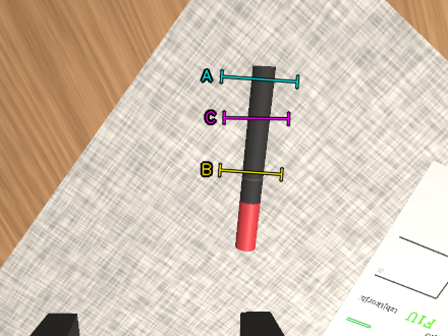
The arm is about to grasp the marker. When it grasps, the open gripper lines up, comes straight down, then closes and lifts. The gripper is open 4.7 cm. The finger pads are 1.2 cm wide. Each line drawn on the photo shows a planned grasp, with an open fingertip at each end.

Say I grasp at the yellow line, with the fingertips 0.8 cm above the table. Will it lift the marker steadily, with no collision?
Yes
